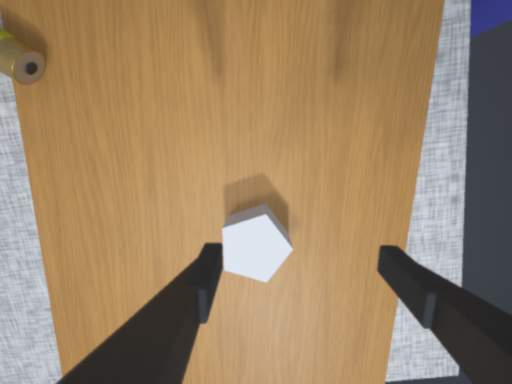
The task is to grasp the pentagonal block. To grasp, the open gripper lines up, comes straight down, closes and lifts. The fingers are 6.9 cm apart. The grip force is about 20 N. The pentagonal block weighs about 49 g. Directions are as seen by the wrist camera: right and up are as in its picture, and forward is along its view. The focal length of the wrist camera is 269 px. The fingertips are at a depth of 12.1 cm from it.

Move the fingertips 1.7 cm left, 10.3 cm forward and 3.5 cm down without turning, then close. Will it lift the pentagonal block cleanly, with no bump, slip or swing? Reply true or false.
false
